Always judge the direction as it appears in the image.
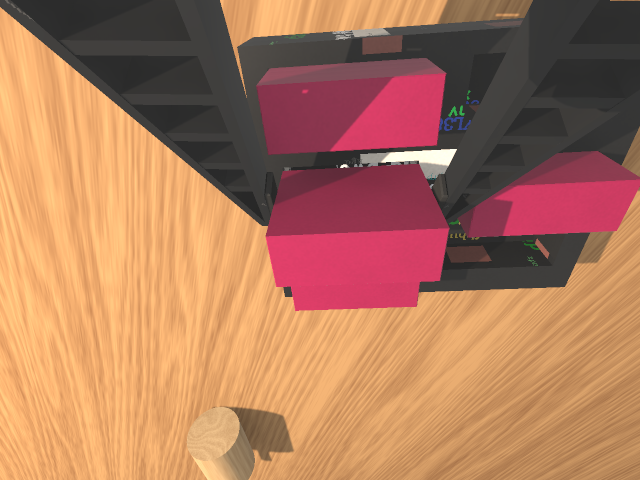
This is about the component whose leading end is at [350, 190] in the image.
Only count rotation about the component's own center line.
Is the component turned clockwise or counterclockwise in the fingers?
Counterclockwise

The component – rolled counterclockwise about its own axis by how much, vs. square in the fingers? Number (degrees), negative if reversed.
+4
